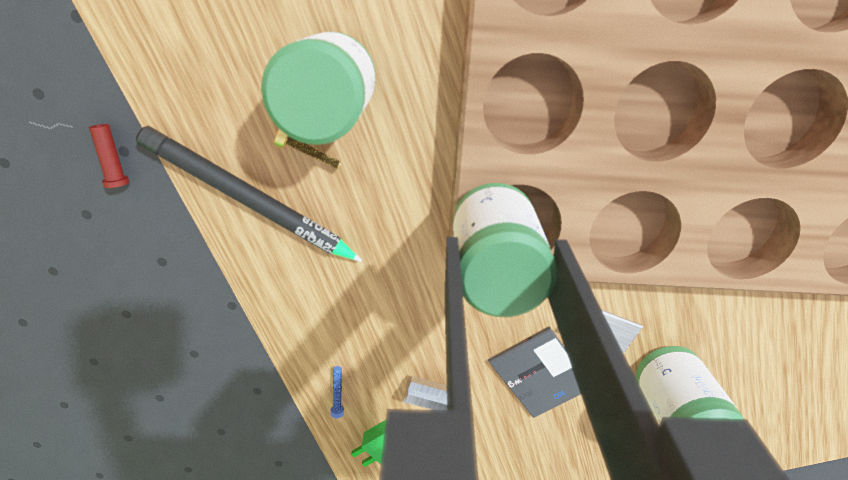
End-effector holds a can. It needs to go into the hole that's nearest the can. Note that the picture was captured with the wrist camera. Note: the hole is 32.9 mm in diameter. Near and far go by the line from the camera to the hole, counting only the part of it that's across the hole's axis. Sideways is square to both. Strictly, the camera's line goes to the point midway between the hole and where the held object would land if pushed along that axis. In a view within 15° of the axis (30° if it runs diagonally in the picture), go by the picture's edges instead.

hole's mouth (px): (516, 227)
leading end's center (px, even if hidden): (493, 218)
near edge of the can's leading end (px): (482, 188)
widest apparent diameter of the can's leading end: 69 px
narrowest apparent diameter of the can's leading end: 62 px
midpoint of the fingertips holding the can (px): (503, 266)
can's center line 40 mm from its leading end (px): (506, 275)
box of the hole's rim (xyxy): [470, 184, 561, 267]
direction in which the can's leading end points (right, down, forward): [0.02, -0.45, 0.89]
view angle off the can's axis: 25°
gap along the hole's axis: 1.6 mm
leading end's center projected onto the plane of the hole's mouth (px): (492, 216)
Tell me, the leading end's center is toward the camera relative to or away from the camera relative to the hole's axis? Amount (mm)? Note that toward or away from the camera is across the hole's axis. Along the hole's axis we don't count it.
toward, 7.0 mm
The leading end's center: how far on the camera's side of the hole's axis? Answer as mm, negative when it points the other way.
7.0
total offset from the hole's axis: 9.7 mm
